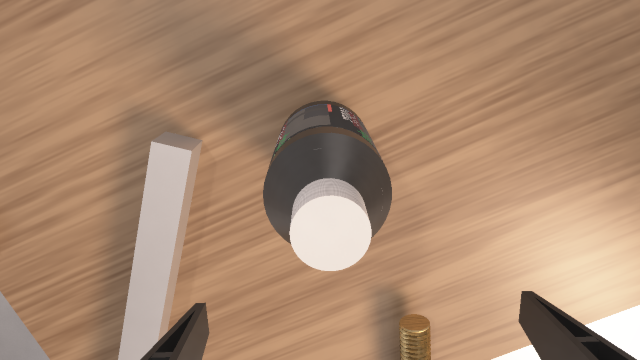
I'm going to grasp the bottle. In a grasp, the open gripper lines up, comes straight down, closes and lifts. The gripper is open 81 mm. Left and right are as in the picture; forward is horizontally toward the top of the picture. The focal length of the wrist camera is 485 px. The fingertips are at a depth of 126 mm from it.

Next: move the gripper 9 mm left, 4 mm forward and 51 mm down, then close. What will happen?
It's held firmly, and lifts cleanly.

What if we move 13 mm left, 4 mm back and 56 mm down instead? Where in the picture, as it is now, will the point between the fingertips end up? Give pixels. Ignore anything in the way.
(313, 237)

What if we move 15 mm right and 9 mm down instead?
(414, 294)

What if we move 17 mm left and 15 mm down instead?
(299, 283)

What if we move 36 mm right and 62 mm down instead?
(441, 220)

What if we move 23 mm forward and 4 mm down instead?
(364, 224)

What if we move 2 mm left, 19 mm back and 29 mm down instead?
(347, 313)
